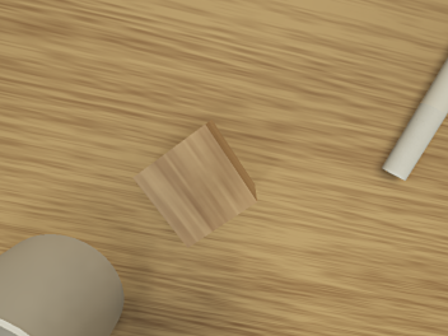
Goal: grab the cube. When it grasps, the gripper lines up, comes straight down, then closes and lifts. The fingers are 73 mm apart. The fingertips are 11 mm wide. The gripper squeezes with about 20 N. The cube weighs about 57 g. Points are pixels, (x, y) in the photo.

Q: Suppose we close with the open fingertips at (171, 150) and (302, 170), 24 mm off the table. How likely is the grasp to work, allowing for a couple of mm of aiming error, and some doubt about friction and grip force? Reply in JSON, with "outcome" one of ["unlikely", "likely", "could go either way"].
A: {"outcome": "unlikely"}
